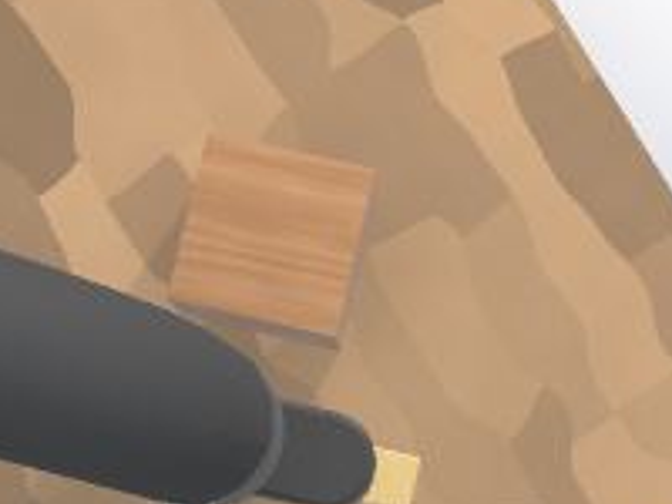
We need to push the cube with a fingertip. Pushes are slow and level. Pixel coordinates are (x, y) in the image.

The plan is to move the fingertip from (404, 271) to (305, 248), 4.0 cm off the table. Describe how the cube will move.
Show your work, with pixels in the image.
In the image, it goes mostly left.
The center of mass is at (275, 244). Projected to the push's height, it's at (273, 239).
The push's line passes through the center of mass.
Pushing left, through the center of mass, slides it with almost no turn.
Answer: It slides along with almost no turn.
